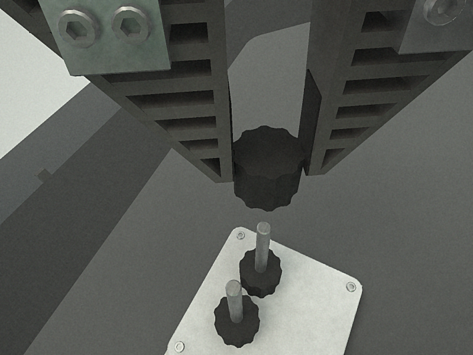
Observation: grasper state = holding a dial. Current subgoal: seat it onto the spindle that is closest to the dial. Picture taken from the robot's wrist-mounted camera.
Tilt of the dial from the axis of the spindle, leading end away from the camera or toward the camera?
toward

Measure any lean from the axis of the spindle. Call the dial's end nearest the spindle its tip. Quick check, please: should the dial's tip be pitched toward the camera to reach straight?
No

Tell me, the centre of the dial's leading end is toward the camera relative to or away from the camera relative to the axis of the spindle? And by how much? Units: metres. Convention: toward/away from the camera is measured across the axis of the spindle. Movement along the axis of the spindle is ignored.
0.0029 m away

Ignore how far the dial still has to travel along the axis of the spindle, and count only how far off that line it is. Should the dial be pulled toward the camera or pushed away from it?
pulled

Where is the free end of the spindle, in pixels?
(264, 227)

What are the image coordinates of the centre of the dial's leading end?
(265, 184)

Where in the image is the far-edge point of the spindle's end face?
(264, 221)

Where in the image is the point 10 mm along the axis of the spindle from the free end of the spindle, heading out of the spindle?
(265, 213)

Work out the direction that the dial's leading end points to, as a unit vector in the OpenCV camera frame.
[0.01, 0.64, 0.77]

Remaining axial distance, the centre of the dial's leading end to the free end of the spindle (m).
0.0233 m

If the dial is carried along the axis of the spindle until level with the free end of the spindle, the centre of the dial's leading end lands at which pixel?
(262, 219)

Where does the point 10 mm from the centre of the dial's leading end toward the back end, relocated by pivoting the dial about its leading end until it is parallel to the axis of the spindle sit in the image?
(266, 164)

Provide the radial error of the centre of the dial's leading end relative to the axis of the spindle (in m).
0.0030
